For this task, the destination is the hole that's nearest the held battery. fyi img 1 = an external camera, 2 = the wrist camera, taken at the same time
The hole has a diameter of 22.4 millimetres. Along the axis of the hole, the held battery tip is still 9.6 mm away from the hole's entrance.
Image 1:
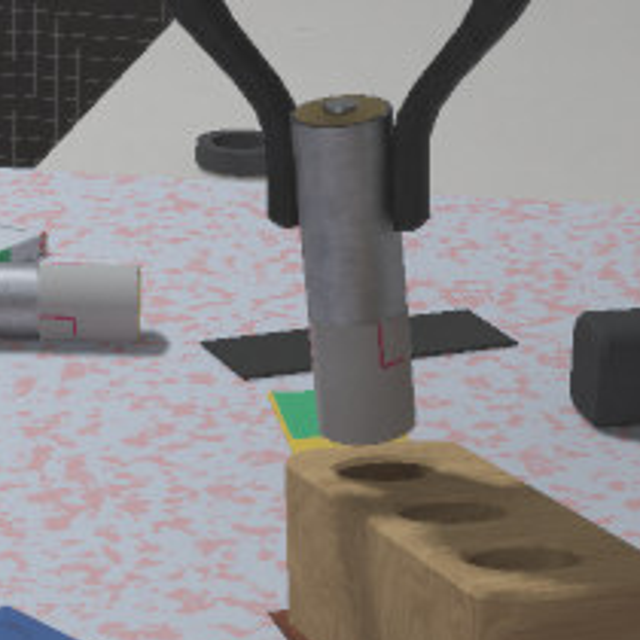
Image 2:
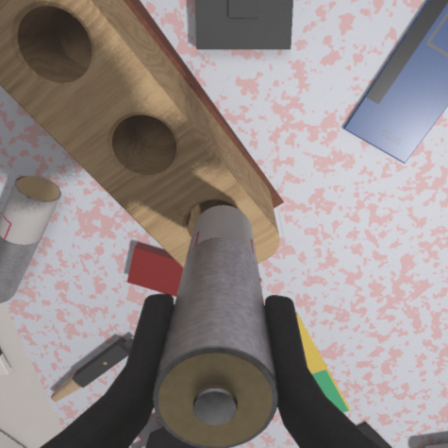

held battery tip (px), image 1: (367, 427)
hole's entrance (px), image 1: (388, 467)
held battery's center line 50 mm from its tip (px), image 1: (348, 203)
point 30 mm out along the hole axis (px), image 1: (386, 329)
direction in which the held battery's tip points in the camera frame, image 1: [0.09, 0.87, 0.48]
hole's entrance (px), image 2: (214, 226)
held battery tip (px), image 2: (223, 232)
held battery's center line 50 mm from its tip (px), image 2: (218, 323)
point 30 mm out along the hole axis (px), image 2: (211, 281)
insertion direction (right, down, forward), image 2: [-0.01, -0.44, 0.90]
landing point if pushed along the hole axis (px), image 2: (223, 218)
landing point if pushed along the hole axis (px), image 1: (368, 471)
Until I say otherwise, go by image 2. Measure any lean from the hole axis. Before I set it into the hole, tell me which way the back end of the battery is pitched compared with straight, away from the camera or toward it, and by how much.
Toward the camera by 12°
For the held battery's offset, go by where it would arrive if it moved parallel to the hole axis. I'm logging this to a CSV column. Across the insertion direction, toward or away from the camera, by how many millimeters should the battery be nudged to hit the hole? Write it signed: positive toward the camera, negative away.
-4.2
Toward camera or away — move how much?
4.2 mm away from the camera.
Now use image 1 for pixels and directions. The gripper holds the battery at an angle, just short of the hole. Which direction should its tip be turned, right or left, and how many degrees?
Left, 4 degrees
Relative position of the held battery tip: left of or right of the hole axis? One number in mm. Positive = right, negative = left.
-4.4
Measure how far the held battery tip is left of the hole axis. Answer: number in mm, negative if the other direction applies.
+4.4
